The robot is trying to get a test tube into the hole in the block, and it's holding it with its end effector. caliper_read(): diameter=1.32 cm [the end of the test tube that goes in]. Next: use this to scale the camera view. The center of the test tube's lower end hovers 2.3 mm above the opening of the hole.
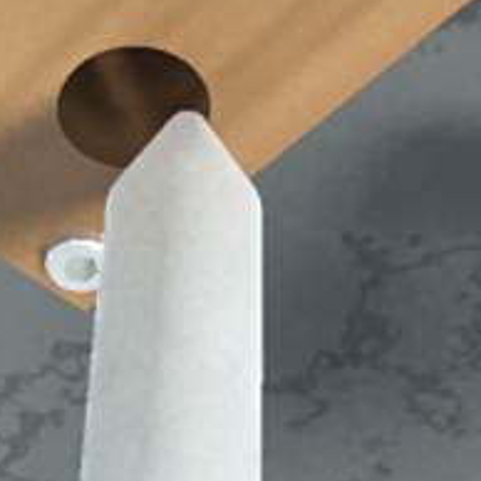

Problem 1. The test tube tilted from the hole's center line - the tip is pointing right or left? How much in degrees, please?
4° right
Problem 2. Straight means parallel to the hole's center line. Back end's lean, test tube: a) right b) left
b
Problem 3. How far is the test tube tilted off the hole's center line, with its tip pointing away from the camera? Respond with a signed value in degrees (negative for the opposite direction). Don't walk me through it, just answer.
0
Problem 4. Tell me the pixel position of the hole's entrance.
(133,109)
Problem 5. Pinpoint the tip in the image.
(187,126)
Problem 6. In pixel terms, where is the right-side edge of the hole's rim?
(210,106)
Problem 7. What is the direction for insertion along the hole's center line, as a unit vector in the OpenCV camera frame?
[0.00, -0.73, 0.68]
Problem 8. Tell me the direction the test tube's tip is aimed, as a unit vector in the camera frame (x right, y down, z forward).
[0.06, -0.73, 0.68]
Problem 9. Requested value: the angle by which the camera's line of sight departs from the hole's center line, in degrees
38
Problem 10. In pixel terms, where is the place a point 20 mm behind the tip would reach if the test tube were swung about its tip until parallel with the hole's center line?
(195,279)
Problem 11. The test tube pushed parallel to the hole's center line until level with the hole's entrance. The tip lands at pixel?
(187,110)
